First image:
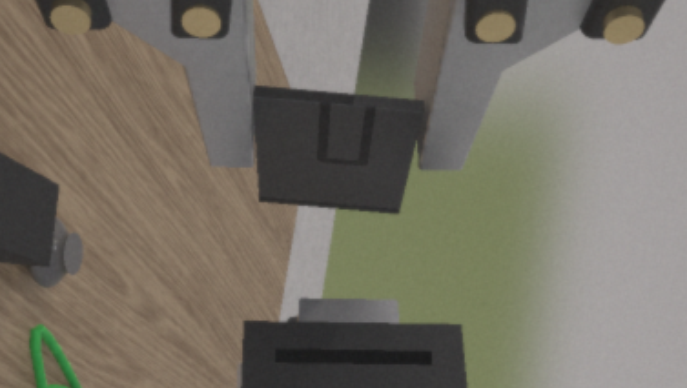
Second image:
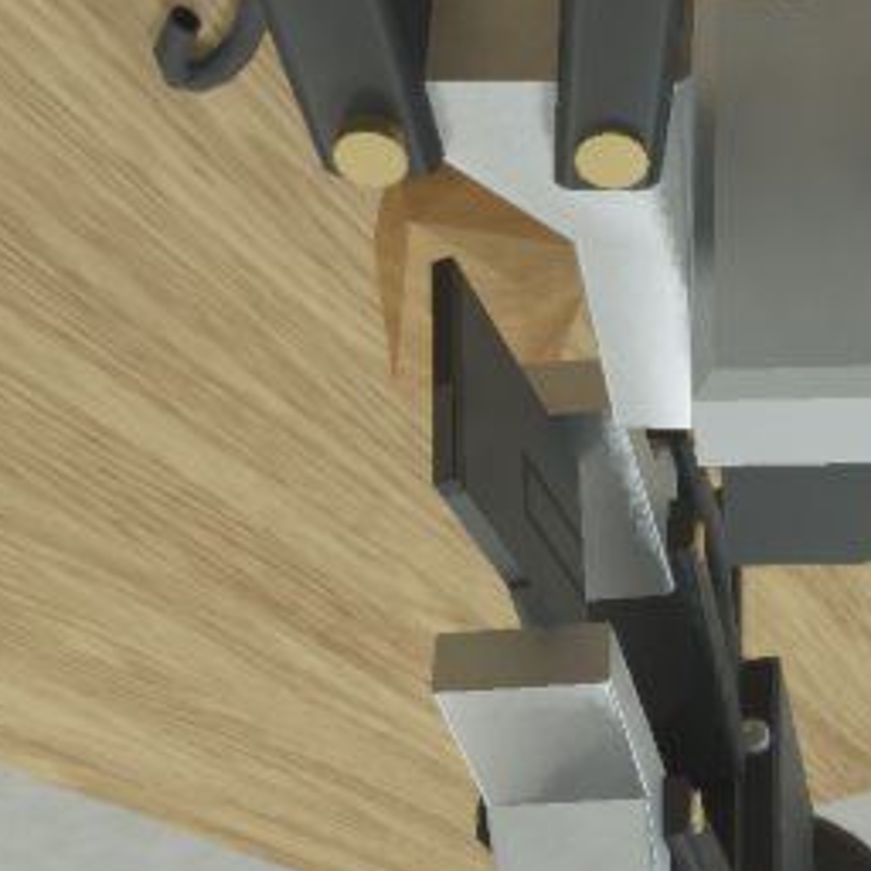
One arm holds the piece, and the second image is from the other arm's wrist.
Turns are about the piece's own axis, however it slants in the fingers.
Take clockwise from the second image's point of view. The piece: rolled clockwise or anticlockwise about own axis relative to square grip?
anticlockwise
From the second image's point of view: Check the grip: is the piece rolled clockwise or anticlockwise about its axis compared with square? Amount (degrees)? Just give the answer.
anticlockwise, 5°
